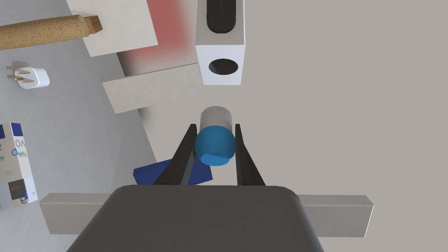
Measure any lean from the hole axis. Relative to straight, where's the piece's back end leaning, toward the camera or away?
It's leaning toward the camera.
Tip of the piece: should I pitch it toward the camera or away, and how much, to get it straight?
Toward, 20°
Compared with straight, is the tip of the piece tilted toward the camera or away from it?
The tip is tilted 20° away from the camera.
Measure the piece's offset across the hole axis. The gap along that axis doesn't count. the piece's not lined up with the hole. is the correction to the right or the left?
to the right
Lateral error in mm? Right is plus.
-4.9 mm
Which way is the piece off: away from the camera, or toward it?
toward
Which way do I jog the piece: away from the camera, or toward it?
away
